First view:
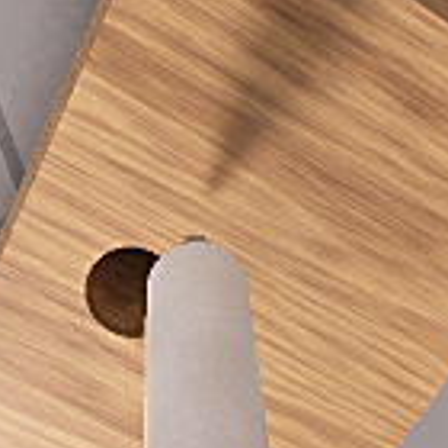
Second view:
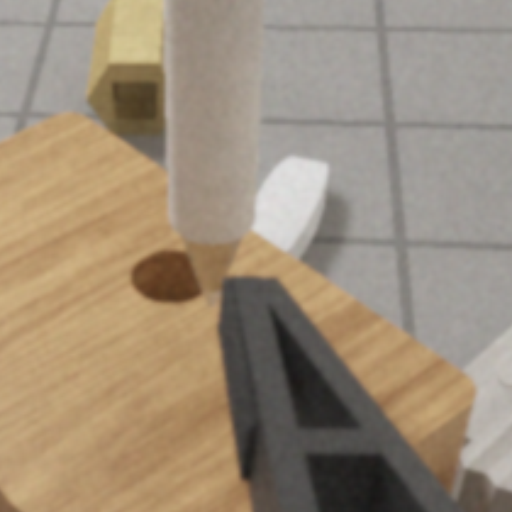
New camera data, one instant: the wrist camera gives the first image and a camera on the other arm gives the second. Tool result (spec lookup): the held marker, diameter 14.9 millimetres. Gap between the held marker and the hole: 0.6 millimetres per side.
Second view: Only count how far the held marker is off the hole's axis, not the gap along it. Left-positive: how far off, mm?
-7.7 mm
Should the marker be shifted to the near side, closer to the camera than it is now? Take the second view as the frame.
No
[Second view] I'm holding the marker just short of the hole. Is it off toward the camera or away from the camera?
It's off toward the camera.
